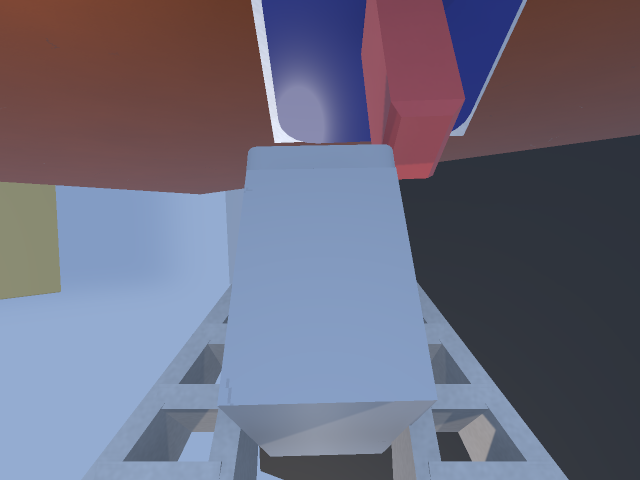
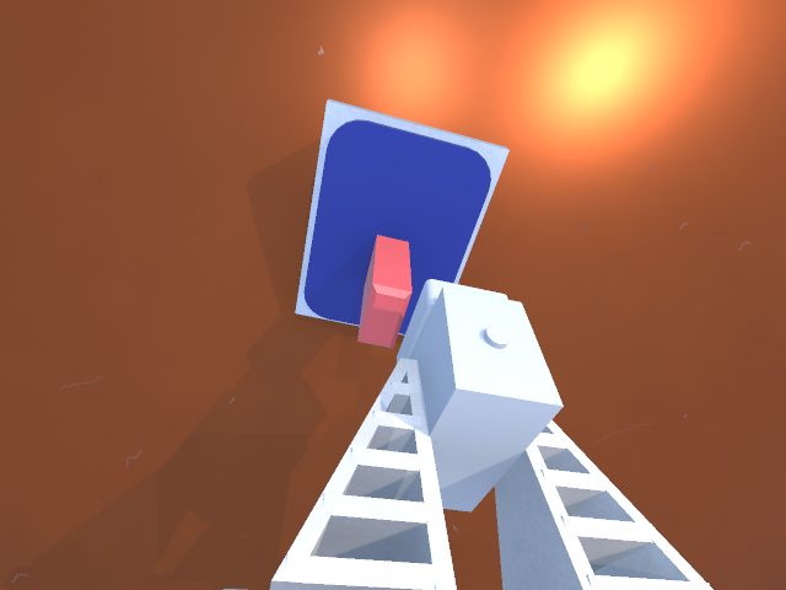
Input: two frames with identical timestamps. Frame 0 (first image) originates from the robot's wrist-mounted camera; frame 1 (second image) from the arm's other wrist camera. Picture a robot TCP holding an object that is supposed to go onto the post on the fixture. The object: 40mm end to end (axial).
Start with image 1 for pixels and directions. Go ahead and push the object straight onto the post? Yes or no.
No. Tilt the object's back end 8° to the far side, pivoting on its leading end. Move the object 18.6 mm right and 4.0 mm to the near side. Then slide it straight on.

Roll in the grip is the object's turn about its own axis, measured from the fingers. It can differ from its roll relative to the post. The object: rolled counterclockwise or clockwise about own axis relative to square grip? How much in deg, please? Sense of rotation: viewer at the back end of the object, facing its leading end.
0°
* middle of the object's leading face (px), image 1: (321, 207)
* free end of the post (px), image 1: (415, 151)
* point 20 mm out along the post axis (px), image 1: (432, 251)
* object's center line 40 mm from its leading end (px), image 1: (326, 437)
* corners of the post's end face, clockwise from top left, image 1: (401, 117), (453, 115), (427, 178), (385, 179)
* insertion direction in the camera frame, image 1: [-0.05, -0.91, 0.41]
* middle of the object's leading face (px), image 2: (448, 329)
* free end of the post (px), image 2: (383, 321)
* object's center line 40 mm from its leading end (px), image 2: (465, 461)
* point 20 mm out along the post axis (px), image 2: (381, 365)
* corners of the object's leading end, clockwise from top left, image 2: (426, 277), (509, 294), (465, 372), (395, 360)
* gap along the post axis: 7.2 mm
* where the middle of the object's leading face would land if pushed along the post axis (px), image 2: (445, 315)
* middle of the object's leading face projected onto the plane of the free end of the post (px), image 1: (319, 175)
